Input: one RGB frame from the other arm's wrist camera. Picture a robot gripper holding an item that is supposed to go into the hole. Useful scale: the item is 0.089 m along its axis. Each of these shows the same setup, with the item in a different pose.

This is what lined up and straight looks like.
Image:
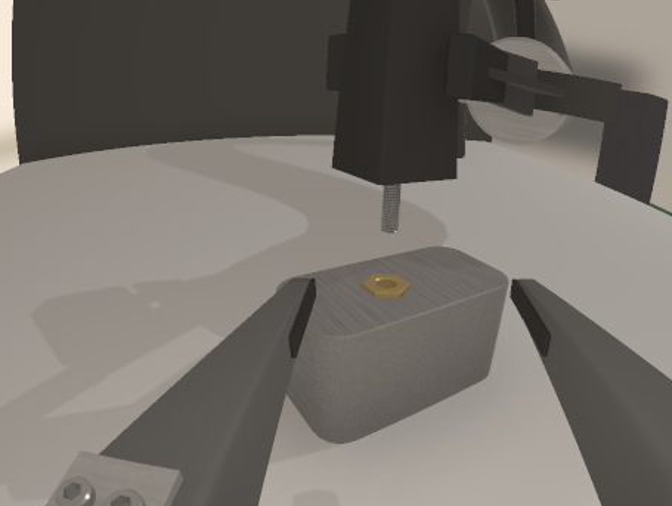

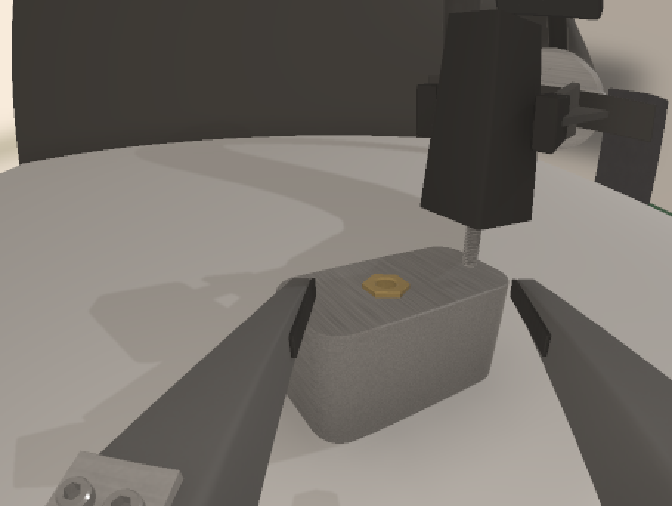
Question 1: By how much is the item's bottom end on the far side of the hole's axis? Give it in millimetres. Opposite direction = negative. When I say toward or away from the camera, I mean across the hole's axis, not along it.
+14

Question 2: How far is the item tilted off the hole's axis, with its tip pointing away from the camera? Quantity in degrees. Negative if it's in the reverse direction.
0

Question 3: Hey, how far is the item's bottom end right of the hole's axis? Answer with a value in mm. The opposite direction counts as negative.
+29

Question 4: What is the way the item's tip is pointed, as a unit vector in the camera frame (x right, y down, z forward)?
[-0.06, 0.90, 0.44]

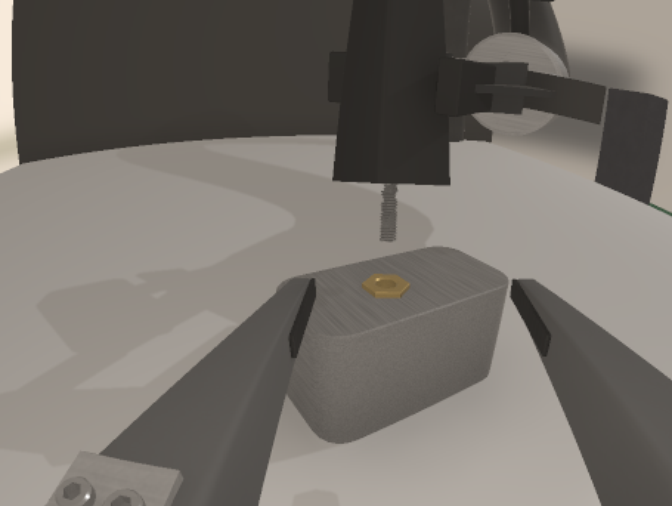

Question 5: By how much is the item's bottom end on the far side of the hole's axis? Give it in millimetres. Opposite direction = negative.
+3

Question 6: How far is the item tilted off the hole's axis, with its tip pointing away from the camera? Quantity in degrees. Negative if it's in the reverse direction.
-12

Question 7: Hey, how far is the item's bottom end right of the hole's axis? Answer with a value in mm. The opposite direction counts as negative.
0

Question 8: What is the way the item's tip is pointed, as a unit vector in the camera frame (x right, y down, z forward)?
[-0.04, 0.97, 0.25]

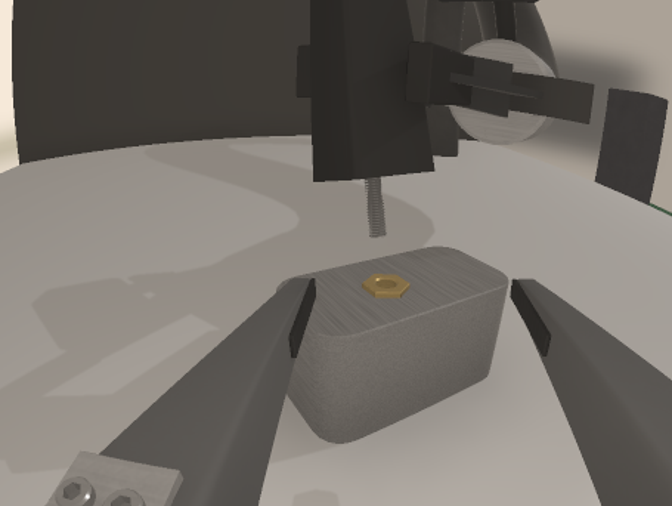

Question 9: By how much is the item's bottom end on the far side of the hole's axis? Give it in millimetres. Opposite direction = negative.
-1

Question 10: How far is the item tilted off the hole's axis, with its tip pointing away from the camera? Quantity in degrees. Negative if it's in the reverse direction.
-10

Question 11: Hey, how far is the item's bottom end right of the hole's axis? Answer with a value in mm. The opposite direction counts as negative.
-4

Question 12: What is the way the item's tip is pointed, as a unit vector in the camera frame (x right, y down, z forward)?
[0.09, 0.95, 0.28]

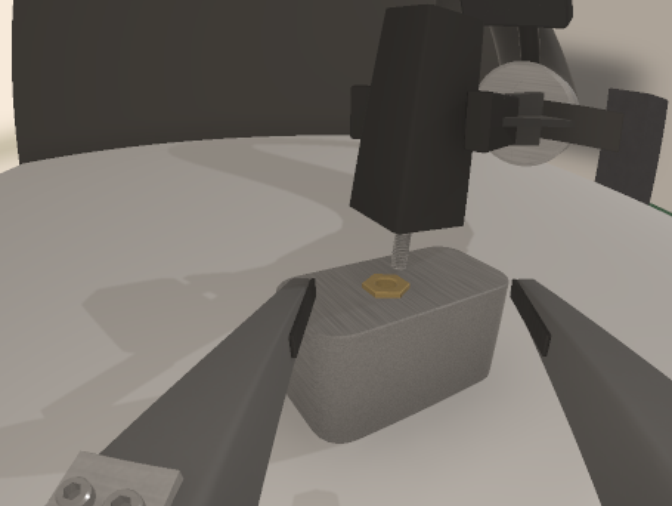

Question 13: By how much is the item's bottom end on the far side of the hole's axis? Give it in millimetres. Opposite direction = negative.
+8

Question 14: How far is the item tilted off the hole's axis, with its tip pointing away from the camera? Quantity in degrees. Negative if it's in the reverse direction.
+1

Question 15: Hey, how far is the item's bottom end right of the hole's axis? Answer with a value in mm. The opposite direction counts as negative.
+4

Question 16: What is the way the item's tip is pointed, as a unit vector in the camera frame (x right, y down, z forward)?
[-0.12, 0.88, 0.46]

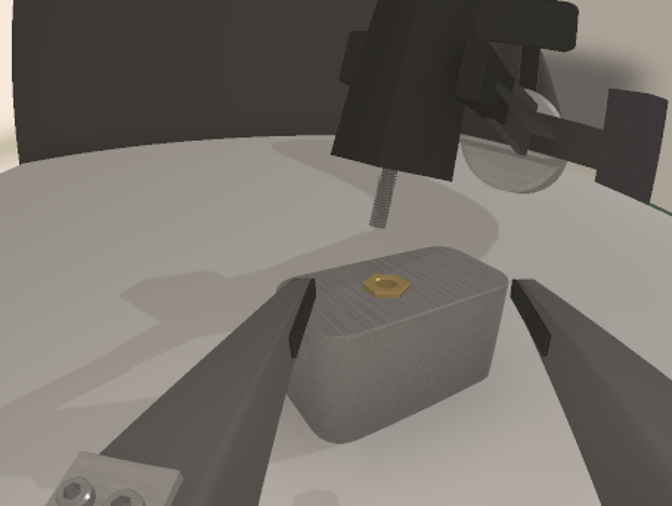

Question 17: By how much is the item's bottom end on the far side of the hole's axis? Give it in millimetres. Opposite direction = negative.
-2

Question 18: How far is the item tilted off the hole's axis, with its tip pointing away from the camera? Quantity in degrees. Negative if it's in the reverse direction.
-8

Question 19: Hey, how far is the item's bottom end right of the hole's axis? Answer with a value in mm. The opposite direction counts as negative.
-4

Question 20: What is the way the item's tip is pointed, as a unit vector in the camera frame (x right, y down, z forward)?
[-0.22, 0.93, 0.30]

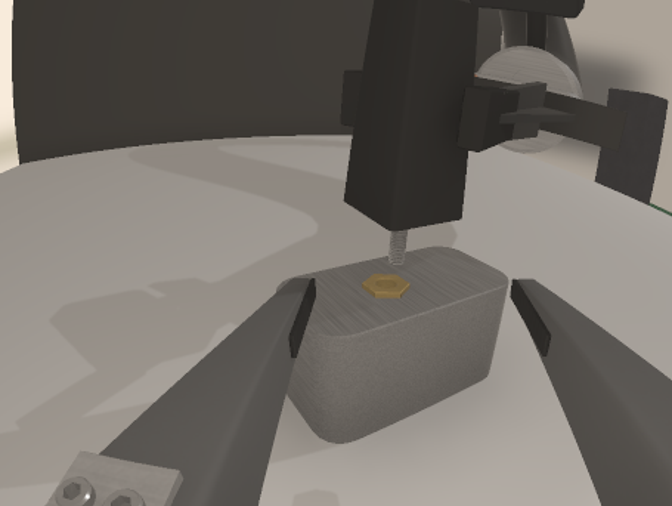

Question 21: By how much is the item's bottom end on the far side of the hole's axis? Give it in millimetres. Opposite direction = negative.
+5

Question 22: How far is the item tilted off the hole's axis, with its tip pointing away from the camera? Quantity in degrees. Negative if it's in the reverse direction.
+4

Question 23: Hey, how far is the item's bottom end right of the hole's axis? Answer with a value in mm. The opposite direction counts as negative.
+3

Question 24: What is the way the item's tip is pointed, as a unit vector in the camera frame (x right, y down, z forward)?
[-0.10, 0.86, 0.51]

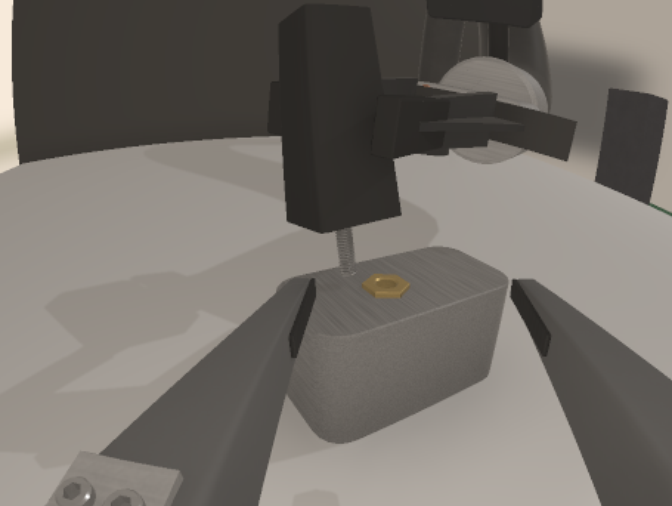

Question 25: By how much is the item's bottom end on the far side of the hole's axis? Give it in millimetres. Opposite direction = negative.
+1

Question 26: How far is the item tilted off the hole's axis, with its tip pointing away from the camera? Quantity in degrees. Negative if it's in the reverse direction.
-5

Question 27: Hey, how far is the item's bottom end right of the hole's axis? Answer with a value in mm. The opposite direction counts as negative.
-13

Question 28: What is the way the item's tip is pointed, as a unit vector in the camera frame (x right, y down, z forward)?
[0.08, 0.93, 0.36]
